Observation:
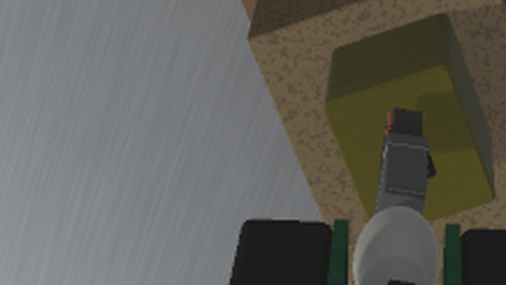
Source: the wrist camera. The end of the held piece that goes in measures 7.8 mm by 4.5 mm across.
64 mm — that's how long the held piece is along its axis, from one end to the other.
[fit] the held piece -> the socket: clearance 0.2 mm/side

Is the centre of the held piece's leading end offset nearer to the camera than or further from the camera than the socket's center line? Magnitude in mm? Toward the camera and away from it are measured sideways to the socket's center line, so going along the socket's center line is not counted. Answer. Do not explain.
nearer, 3.7 mm

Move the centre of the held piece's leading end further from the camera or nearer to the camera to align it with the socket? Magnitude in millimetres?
further, 3.7 mm

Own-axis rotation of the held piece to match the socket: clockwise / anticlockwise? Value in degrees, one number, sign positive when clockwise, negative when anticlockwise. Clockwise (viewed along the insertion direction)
-28.6

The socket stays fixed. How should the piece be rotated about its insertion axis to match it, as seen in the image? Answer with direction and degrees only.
counterclockwise 28.6 degrees
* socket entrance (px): (410, 154)
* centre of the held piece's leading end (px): (401, 135)
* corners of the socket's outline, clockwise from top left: (382, 132), (417, 121), (438, 175), (403, 186)
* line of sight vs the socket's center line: 24.4°
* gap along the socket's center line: 2.6 mm
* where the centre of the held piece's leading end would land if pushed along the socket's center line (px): (402, 127)
